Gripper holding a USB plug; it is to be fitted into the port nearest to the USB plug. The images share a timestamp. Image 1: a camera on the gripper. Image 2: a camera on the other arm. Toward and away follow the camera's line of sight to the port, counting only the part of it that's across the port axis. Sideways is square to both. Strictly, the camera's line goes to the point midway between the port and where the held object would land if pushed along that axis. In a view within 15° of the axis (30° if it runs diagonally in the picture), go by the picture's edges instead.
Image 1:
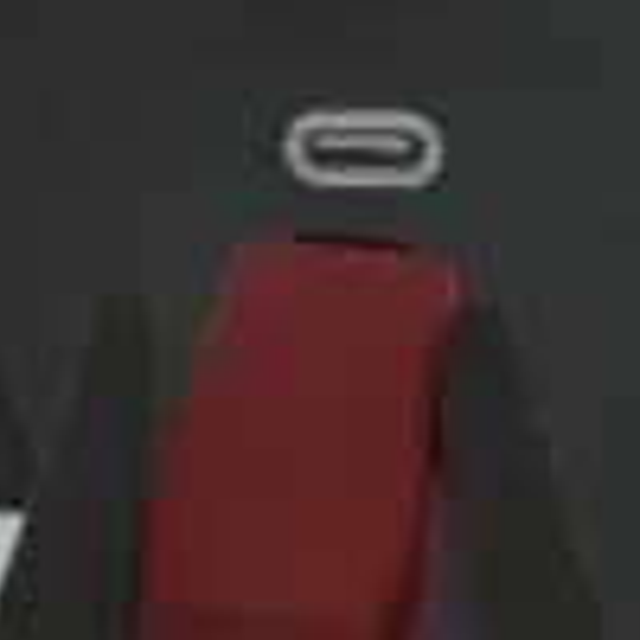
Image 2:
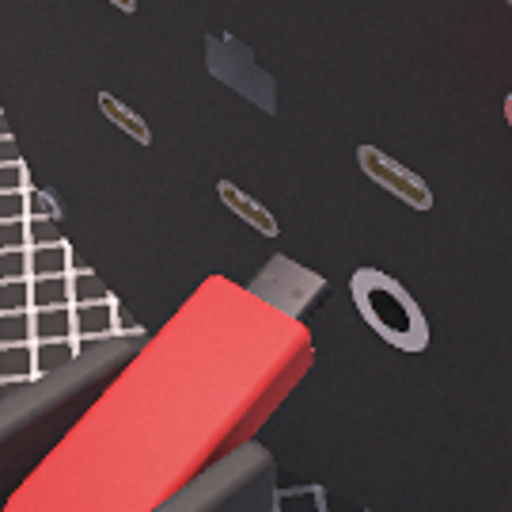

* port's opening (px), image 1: (363, 148)
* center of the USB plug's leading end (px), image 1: (353, 255)
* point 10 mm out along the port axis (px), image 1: (368, 222)
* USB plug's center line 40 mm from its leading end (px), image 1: (272, 613)
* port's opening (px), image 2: (394, 177)
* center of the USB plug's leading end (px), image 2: (303, 270)
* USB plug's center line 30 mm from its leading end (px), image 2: (125, 476)
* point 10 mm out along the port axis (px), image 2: (334, 226)
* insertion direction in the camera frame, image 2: [0.68, -0.45, 0.58]
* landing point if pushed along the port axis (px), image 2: (401, 189)
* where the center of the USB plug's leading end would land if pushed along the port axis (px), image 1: (348, 132)
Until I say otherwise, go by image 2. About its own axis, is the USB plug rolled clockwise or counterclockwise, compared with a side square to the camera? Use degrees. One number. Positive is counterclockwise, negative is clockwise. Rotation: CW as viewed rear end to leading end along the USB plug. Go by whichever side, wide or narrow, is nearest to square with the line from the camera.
+25.7
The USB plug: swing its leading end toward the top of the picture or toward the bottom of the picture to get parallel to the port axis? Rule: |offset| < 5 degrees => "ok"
down
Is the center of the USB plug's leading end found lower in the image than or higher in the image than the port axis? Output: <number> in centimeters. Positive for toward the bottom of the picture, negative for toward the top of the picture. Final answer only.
+0.2
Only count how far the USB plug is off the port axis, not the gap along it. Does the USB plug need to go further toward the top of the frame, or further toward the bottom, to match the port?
Further toward the top
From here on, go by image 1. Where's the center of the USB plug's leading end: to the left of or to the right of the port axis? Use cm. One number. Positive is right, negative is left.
-0.1
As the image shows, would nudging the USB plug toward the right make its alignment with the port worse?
No
